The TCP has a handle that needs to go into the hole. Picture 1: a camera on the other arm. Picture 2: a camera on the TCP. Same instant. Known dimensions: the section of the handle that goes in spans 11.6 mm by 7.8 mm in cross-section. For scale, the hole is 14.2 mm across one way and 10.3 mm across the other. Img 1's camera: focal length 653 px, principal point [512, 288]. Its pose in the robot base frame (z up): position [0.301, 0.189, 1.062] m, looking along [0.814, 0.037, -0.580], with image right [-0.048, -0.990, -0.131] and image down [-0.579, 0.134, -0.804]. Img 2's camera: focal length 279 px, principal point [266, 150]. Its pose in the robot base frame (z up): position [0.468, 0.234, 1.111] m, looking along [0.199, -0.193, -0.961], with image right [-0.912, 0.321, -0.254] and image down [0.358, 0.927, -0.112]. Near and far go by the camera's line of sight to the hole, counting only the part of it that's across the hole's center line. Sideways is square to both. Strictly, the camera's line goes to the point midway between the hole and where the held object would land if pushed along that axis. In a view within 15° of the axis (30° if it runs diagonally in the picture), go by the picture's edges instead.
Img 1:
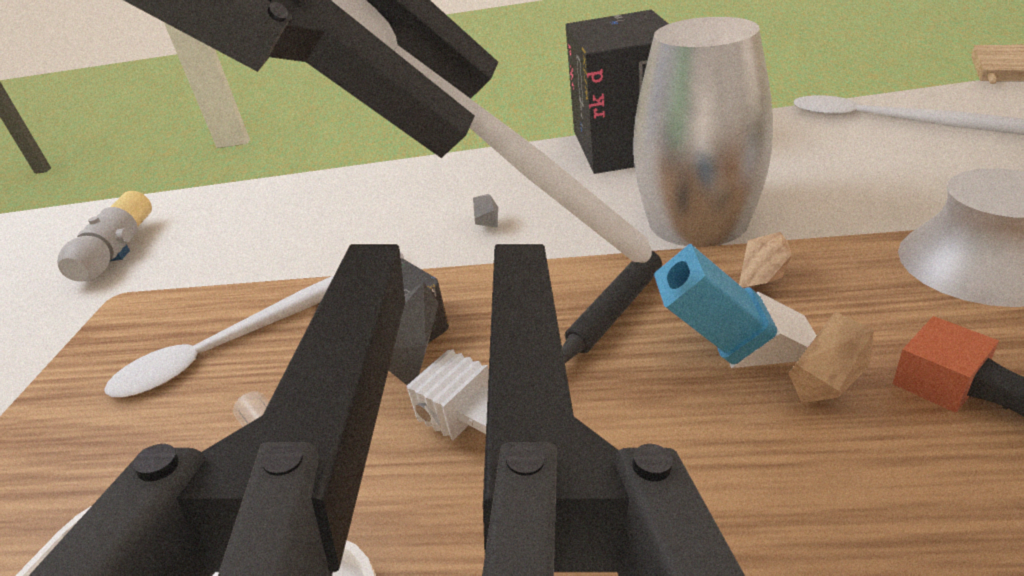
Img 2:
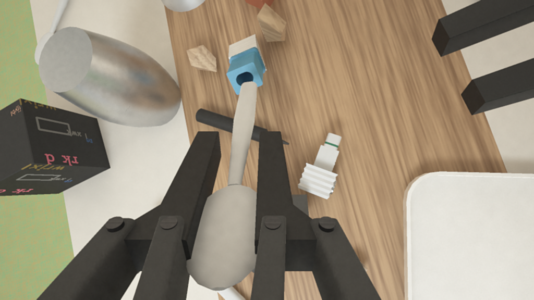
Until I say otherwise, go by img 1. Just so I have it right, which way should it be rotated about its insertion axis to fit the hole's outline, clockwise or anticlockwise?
Anticlockwise

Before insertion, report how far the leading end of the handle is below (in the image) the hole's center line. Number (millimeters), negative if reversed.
2

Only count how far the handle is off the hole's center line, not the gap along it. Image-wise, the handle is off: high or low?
Low

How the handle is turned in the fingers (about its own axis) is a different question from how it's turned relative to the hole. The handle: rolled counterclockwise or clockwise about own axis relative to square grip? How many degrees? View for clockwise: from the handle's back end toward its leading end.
Counterclockwise, 7 deg

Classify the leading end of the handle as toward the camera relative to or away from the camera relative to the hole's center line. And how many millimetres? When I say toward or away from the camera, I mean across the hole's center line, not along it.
Toward, 5 mm

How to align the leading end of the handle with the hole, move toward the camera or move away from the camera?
Away
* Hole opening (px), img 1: [678, 274]
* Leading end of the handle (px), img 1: [646, 255]
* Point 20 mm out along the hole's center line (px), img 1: [643, 246]
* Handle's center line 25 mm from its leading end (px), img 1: [599, 216]
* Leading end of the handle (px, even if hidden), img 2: [249, 85]
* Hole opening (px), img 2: [244, 79]
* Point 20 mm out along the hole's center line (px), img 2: [242, 88]
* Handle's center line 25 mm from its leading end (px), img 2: [247, 98]
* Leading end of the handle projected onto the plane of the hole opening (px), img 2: [250, 76]
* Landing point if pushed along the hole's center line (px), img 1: [680, 282]

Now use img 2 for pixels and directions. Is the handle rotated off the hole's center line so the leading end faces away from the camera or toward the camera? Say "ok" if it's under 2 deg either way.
ok

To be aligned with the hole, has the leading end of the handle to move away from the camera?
Yes

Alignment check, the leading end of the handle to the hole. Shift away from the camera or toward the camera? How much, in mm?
Away, 3 mm

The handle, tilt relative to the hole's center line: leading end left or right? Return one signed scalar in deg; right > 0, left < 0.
0
